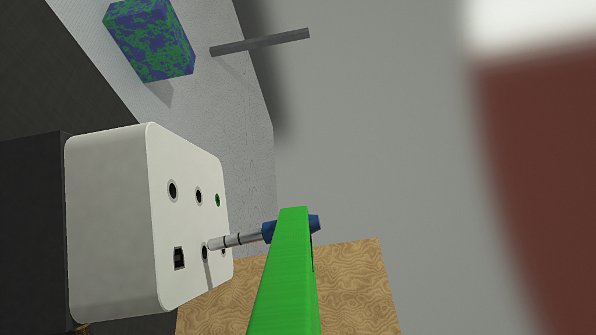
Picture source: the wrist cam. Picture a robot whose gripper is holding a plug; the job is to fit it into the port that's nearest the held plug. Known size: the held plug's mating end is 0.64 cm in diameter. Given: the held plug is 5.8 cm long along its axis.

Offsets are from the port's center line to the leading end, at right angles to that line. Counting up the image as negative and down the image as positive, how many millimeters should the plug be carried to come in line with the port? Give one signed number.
+3.0 mm
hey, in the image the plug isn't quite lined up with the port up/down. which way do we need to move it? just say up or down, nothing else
down
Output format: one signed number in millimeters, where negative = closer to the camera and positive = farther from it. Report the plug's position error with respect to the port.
-2.3
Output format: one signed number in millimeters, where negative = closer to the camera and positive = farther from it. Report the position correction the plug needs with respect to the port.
2.3
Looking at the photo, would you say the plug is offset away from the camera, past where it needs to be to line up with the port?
No
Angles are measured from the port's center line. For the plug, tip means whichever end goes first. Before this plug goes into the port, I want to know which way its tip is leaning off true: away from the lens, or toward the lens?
Away from the lens
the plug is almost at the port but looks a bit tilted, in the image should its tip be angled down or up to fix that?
its tip should be angled up.
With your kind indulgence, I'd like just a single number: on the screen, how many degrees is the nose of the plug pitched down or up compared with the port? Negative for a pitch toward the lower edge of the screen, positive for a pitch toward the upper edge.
-3°
